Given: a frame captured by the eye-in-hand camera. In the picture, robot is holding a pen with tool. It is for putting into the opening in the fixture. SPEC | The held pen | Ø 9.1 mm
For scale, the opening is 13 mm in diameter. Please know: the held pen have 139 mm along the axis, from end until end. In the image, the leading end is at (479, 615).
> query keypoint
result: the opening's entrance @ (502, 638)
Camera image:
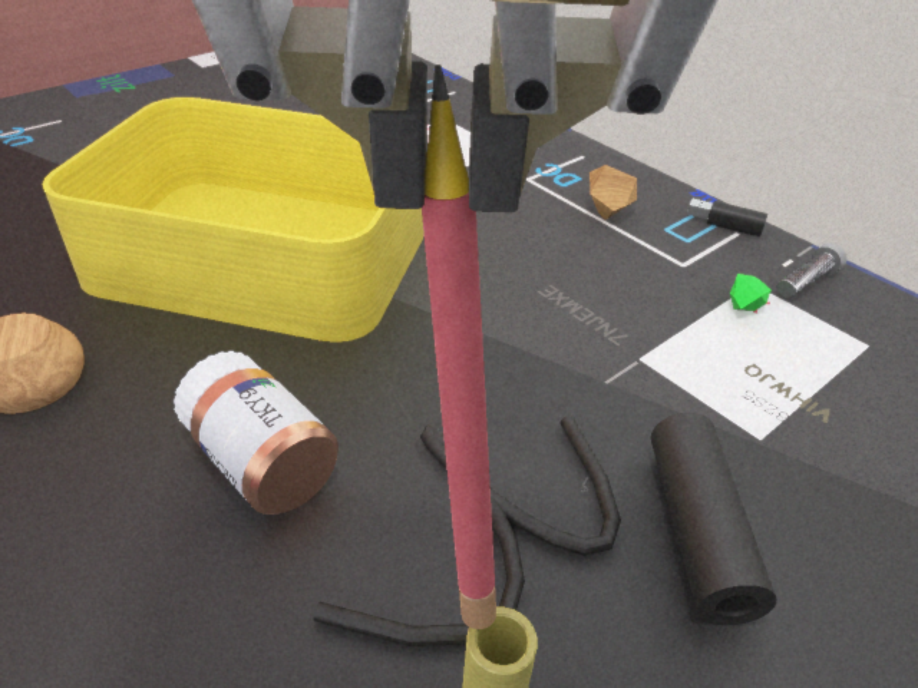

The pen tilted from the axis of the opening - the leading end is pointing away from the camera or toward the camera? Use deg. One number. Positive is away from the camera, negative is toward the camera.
-4

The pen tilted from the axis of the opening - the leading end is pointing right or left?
Right

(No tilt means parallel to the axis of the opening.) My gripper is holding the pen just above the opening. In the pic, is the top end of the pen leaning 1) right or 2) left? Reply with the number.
2

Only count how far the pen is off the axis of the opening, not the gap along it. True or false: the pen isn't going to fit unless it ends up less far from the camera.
True
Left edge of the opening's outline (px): (477, 634)
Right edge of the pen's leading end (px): (492, 617)
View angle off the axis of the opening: 27°
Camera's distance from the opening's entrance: 20.0 cm

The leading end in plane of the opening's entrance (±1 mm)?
Yes
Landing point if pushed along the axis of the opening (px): (479, 617)
